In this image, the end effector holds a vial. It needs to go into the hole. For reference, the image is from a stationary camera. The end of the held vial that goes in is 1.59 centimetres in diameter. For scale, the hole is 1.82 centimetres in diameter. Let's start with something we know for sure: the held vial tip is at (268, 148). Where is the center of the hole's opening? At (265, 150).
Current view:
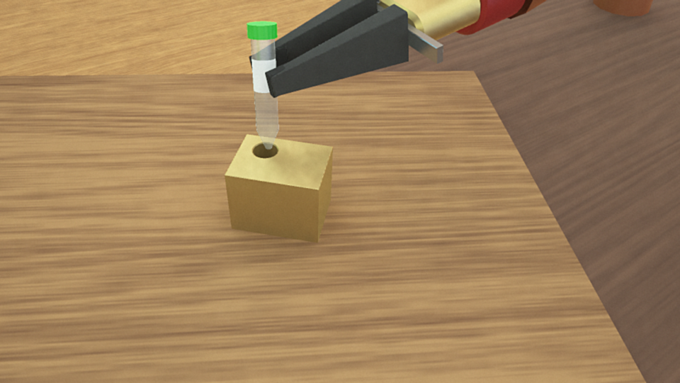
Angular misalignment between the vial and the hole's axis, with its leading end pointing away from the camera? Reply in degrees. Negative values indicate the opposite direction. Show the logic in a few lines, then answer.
If it were straight, the vial would be seen about 53° from end-on
It's seen about 69° from end-on
Its tail end leans 69 - 53 = 16° away from the camera, so its leading end points towards the camera
Final answer: -16

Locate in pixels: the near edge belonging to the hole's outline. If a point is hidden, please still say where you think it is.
(265, 157)

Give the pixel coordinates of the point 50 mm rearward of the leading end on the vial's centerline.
(264, 80)

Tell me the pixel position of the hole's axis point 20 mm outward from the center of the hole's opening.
(263, 127)

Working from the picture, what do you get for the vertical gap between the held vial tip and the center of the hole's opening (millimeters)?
0.7 mm

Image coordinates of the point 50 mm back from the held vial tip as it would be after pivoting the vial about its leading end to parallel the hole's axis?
(265, 88)

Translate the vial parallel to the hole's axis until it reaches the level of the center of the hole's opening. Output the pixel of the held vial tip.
(268, 149)

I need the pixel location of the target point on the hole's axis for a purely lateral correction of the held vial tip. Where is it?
(265, 149)
